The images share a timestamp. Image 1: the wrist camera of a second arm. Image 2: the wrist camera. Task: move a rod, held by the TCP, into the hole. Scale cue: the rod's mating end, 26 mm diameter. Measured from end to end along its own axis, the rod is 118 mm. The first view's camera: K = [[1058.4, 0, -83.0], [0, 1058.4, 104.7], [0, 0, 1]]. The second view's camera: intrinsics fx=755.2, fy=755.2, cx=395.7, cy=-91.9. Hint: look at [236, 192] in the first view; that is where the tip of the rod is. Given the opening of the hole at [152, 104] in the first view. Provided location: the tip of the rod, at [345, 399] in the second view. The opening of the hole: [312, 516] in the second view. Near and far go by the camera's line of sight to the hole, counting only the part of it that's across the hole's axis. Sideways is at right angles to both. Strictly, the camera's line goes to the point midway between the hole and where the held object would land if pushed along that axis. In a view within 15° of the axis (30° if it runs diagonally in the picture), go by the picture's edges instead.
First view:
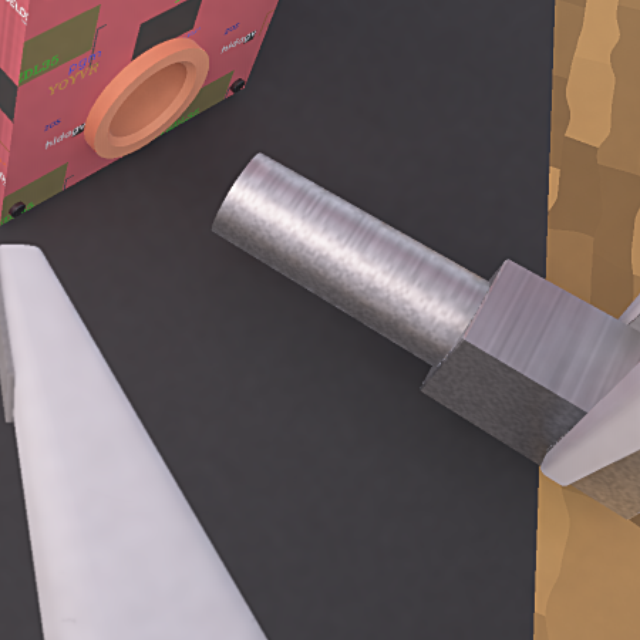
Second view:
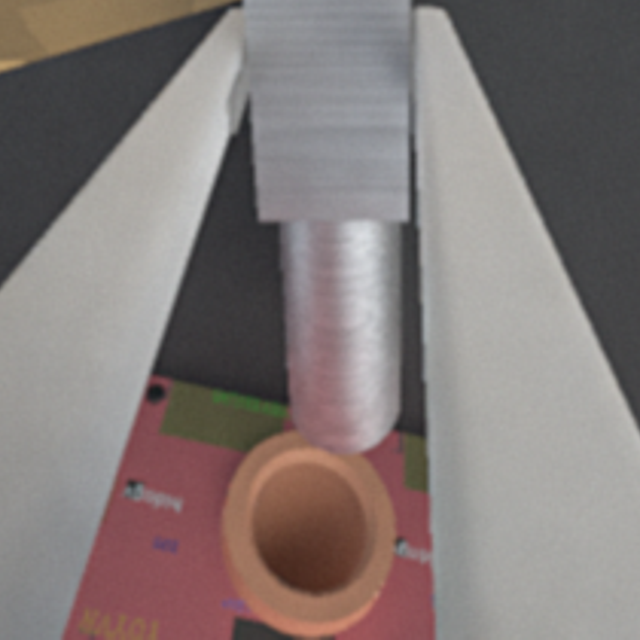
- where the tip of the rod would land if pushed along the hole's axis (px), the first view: [154, 110]

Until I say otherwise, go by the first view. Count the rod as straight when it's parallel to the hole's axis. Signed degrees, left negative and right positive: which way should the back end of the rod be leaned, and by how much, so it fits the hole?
-15°

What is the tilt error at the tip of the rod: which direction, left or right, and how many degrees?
Left, 15°
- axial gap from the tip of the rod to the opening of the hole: 35 mm
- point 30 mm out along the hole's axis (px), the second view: [346, 431]

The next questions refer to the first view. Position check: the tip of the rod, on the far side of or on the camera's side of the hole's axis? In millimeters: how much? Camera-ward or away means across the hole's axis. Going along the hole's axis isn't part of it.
4 mm to the far side
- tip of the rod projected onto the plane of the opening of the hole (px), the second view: [307, 499]
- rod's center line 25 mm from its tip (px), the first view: [318, 240]
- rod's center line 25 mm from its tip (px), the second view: [343, 319]
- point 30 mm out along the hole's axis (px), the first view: [222, 175]

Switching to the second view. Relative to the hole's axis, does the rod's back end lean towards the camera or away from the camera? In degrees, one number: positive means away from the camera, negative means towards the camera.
-6

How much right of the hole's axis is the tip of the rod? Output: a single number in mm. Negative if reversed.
-3

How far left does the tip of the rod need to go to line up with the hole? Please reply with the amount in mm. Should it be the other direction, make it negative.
-3
